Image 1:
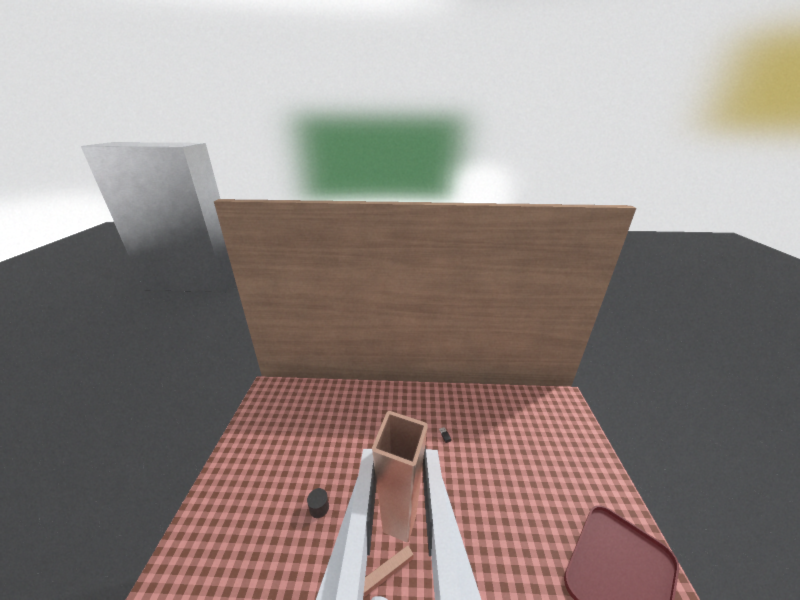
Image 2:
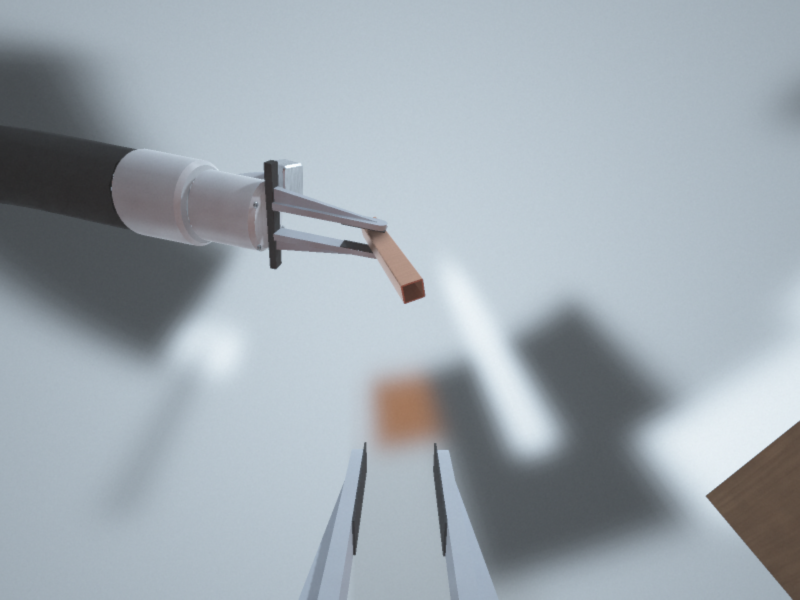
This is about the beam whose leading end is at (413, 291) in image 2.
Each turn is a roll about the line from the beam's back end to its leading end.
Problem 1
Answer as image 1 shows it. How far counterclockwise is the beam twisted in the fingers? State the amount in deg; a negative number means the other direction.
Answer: -19
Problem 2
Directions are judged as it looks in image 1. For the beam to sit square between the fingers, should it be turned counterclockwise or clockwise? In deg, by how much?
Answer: 19° counterclockwise
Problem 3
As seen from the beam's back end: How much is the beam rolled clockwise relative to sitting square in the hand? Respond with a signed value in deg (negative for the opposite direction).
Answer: +19
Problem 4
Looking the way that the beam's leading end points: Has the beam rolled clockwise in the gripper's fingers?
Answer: yes
